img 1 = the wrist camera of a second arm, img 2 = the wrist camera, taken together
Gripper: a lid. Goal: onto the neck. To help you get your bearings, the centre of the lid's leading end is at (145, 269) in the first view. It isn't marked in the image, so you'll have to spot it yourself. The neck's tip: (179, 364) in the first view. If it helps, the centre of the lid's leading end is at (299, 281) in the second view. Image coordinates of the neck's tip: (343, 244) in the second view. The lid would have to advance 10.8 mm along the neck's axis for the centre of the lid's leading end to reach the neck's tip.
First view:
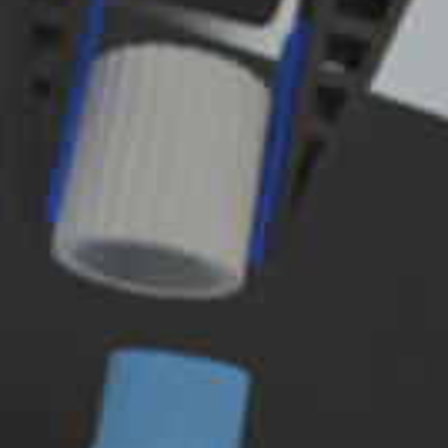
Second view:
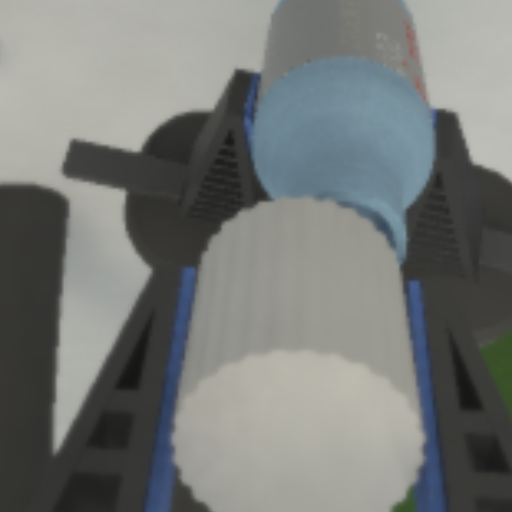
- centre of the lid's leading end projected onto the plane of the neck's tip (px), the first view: (131, 359)
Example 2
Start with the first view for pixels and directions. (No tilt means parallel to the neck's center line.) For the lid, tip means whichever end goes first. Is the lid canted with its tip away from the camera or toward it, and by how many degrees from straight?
Tip toward the camera, 2°
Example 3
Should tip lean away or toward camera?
away
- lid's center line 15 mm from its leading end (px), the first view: (168, 151)
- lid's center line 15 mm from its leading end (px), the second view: (298, 383)
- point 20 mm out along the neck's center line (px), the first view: (205, 196)
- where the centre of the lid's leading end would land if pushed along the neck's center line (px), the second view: (302, 221)
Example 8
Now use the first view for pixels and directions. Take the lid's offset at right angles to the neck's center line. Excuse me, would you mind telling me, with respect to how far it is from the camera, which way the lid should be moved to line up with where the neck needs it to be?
Nearer the camera
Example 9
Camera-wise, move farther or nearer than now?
Nearer
